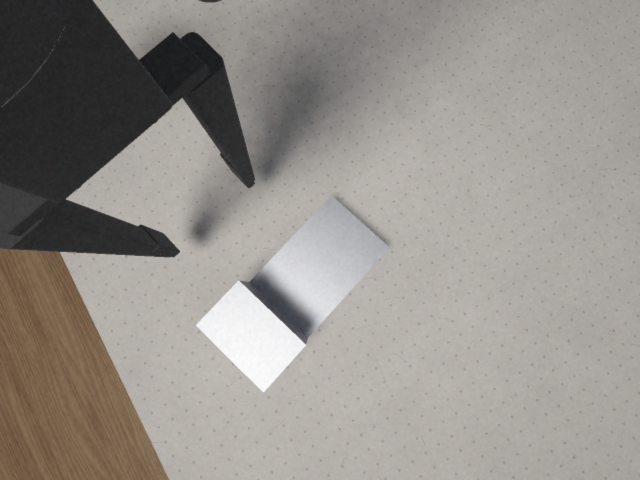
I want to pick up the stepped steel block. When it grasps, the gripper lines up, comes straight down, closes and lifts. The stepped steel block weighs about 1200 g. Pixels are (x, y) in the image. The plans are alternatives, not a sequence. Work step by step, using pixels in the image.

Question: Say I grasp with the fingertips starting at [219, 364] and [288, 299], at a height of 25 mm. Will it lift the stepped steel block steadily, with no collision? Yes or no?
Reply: Way in: clear.
The fingers overlap it by 19 mm from their tips.
Width at the pads: 39 mm
Once gripped, the pads press on it head-on.
Weight: about 1200 g
Center of mass: [280, 307], 23 mm horizontally from the middle of where it's gripped
The pads can hold that.
Answer: Yes

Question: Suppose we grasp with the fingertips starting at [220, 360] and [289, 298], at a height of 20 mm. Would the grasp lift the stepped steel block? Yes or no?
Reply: Way in: clear.
The fingers overlap it by 24 mm from their tips.
Width at the pads: 39 mm
Once gripped, the pads press on it about 5° from head-on.
Weight: about 1200 g
Center of mass: [280, 307], 23 mm horizontally from the middle of where it's gripped
The pads can hold that.
Answer: Yes

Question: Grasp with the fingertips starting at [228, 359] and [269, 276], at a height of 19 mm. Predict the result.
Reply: Way in: clear.
The fingers overlap it by 26 mm from their tips.
Width at the pads: 44 mm
Once gripped, the pads press on it about 15° from head-on.
Weight: about 1200 g
Center of mass: [280, 307], 25 mm horizontally from the middle of where it's gripped
That's more twist than the pads can resist.
Answer: It swings in the fingers, since they grip too far from its center of mass.

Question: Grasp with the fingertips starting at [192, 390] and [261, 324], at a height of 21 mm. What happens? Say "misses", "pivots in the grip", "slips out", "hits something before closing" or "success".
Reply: Way in: a finger hits the stepped steel block at [271, 330].
Answer: hits something before closing

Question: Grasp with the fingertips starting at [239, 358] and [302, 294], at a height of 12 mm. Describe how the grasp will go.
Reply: Way in: clear.
The fingers overlap it by 32 mm from their tips.
Width at the pads: 38 mm
Once gripped, the pads press on it head-on.
Weight: about 1200 g
Center of mass: [280, 307], 22 mm horizontally from the middle of where it's gripped
The pads can hold that.
Answer: It's held firmly, and lifts cleanly.

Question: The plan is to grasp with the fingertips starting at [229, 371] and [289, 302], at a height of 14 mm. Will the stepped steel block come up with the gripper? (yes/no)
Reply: Way in: clear.
The fingers overlap it by 31 mm from their tips.
Width at the pads: 38 mm
Once gripped, the pads press on it head-on.
Weight: about 1200 g
Center of mass: [280, 307], 22 mm horizontally from the middle of where it's gripped
The pads can hold that.
Answer: yes
